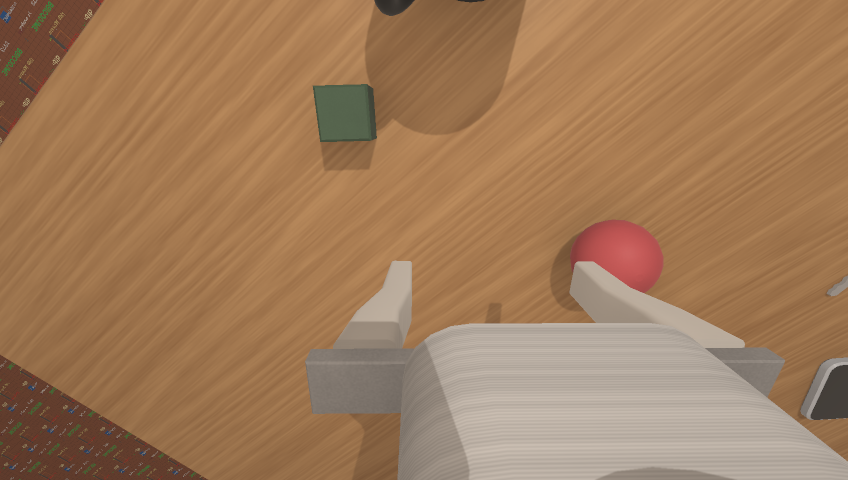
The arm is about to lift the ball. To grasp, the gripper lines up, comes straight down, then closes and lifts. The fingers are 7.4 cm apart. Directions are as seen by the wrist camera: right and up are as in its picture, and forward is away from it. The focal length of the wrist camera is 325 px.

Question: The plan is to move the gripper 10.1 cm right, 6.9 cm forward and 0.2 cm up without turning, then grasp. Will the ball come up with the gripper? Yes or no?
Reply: Yes

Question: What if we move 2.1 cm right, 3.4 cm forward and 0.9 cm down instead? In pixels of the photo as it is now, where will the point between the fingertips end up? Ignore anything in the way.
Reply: (517, 286)

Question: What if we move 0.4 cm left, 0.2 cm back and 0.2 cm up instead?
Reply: (485, 274)

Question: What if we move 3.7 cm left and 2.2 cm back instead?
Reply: (409, 284)

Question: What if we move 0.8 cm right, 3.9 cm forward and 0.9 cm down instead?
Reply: (492, 285)
